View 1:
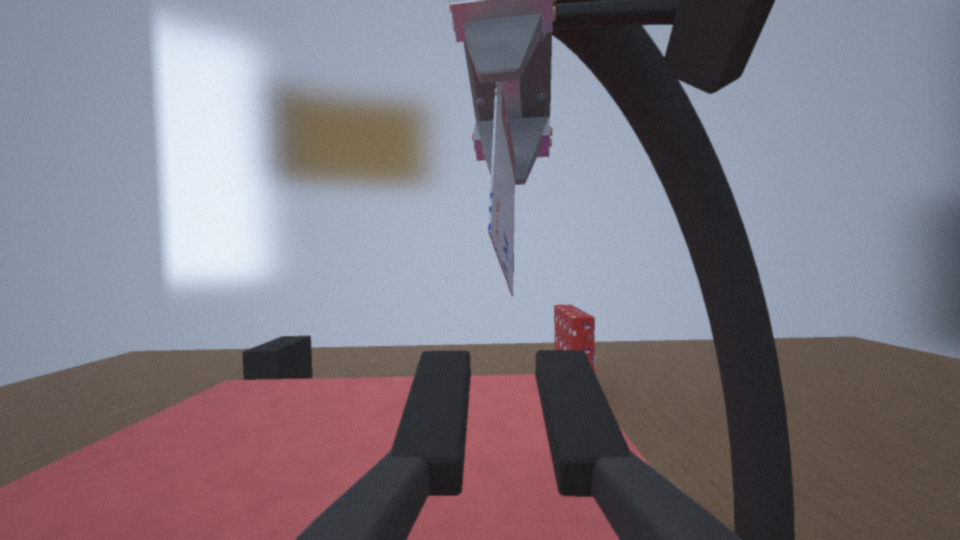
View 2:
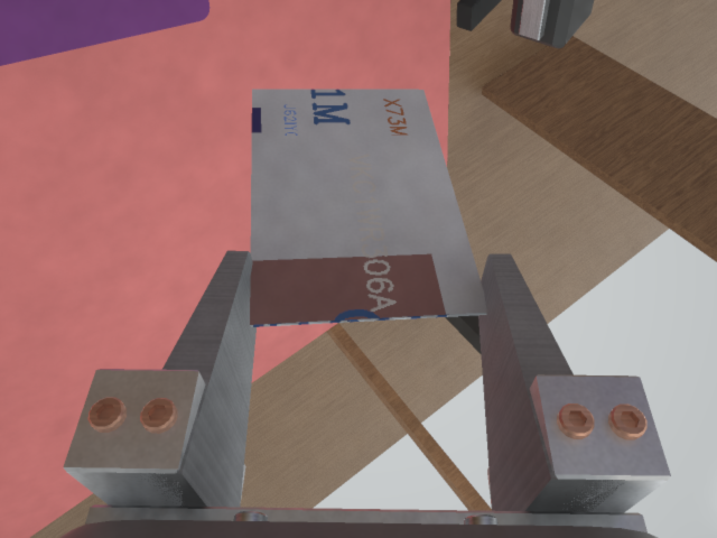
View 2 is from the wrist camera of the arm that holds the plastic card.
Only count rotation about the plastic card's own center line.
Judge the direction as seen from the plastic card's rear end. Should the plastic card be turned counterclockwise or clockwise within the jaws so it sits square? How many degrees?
5° counterclockwise
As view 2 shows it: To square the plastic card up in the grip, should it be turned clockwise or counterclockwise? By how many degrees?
5° counterclockwise
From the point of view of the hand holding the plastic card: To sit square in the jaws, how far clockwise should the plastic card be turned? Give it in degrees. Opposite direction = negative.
-5
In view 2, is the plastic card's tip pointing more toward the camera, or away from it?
Away
